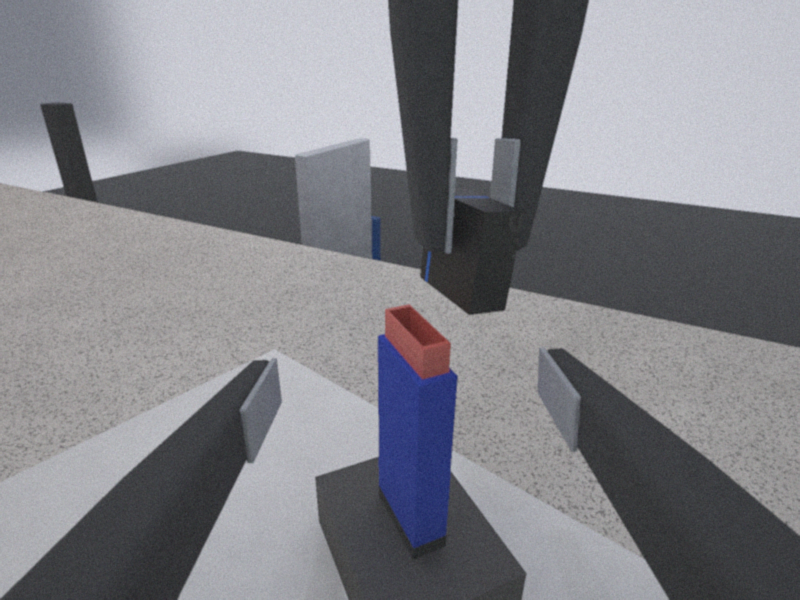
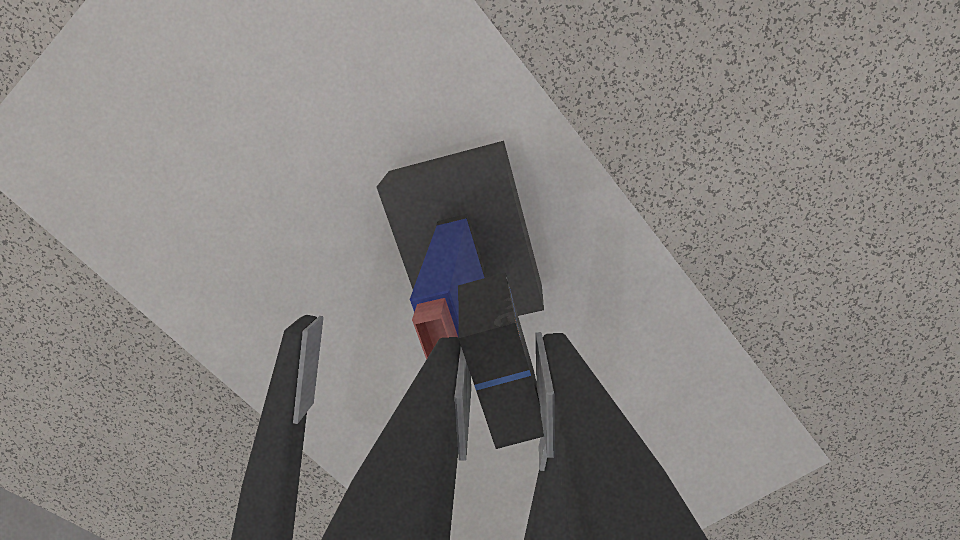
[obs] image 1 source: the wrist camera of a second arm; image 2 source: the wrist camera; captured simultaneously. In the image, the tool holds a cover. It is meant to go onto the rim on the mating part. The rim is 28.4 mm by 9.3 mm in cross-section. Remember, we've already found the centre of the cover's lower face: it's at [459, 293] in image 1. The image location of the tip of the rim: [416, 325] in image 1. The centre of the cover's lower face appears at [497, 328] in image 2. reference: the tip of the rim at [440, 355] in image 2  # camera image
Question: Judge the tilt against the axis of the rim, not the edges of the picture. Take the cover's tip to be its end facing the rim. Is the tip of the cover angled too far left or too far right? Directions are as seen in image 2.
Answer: Too far left
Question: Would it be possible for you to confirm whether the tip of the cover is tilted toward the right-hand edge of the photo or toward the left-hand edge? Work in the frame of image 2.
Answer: It is tilted toward the left-hand edge.
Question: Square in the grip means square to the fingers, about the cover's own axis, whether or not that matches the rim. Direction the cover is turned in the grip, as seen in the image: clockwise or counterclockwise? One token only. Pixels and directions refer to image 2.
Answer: counterclockwise
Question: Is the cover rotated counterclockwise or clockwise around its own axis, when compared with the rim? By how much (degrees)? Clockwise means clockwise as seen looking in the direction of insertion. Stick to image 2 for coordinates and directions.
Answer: Counterclockwise, 0.3°
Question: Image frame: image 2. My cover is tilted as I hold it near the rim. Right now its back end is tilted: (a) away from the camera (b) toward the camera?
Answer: b
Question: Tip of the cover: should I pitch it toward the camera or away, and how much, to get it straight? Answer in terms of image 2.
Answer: Toward, 3.0°
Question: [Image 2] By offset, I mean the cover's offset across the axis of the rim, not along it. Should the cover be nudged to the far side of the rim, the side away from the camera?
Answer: Yes
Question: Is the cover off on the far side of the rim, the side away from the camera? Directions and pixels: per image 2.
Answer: No
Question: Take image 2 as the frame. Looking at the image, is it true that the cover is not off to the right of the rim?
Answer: No
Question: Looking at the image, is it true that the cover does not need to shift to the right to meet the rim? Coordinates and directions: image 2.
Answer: Yes
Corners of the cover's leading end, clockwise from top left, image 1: [419, 277], [452, 275], [505, 311], [468, 315]
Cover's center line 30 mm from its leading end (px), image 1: [472, 207]
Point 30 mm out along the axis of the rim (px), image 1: [418, 235]
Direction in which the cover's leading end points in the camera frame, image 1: [-0.09, 0.92, 0.39]
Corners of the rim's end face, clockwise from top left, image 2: [411, 319], [441, 313], [467, 390], [439, 396]
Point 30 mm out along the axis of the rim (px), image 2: [427, 416]
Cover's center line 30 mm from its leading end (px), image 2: [504, 382]
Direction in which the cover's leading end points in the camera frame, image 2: [-0.05, -0.36, 0.93]
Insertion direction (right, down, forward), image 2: [0.04, -0.40, 0.92]
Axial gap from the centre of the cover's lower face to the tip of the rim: 4.1 mm
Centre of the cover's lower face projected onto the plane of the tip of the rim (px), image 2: [497, 321]
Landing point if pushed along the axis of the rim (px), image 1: [459, 304]
